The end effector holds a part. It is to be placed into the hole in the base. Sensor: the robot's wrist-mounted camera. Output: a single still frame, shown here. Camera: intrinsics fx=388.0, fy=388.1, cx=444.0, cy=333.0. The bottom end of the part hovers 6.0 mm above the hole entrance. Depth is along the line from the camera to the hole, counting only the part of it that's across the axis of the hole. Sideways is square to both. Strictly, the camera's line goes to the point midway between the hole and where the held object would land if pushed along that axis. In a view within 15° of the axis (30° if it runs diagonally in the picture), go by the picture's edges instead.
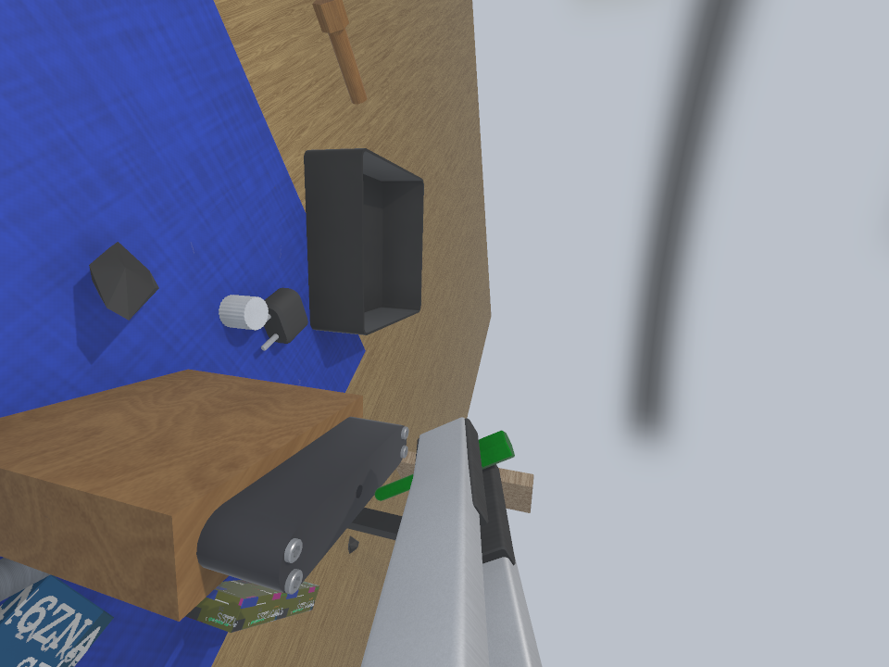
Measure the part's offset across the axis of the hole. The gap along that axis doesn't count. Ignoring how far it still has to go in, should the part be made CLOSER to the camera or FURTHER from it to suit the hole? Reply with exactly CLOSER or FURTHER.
CLOSER
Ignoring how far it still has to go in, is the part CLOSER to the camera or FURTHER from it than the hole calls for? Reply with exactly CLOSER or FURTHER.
FURTHER
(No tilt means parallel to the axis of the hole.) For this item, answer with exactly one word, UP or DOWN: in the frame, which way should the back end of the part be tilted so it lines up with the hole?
DOWN
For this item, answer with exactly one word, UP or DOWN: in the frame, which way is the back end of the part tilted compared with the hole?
UP
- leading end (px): (375, 496)
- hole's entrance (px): (359, 491)
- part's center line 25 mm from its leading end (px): (430, 474)
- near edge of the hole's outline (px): (356, 491)
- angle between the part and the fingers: 90.0°
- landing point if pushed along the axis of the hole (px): (362, 493)
